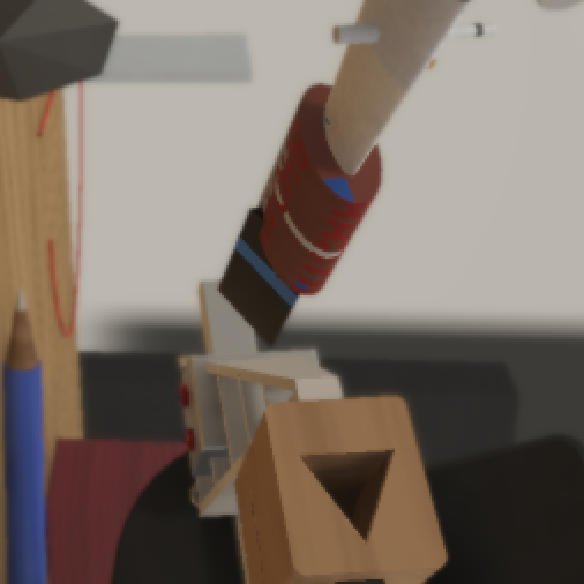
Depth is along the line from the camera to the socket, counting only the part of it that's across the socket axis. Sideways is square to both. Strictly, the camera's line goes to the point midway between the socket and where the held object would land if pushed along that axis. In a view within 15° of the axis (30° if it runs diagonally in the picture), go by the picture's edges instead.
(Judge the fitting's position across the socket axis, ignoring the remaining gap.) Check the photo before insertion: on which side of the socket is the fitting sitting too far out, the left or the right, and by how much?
The left, 19.9 mm

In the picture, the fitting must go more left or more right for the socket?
More right

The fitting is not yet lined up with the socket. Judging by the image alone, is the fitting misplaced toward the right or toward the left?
Toward the left

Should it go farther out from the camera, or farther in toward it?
Farther in toward the camera, 9.3 mm.

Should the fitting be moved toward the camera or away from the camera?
toward the camera

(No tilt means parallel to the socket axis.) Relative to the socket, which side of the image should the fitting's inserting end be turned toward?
Right

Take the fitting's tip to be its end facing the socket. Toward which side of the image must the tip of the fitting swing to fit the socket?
Right

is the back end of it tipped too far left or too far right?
right

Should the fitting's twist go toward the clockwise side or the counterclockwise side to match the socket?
clockwise
